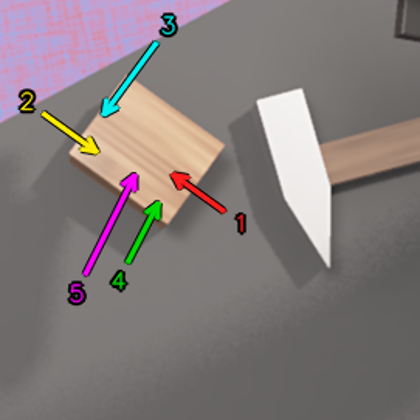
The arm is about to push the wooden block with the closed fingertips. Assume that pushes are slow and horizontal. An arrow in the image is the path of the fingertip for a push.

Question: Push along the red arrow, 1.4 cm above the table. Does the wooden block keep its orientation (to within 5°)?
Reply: Yes
